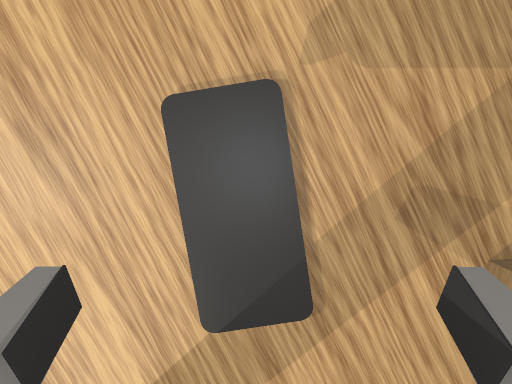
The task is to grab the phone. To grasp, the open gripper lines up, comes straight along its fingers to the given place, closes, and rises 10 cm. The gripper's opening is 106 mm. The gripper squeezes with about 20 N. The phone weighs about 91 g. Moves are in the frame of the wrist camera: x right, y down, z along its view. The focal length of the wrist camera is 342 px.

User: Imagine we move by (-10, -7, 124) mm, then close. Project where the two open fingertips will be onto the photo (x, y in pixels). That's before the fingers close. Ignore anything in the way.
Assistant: (160, 223) and (323, 223)

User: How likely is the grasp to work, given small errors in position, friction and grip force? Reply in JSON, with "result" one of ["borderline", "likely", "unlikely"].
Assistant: {"result": "likely"}
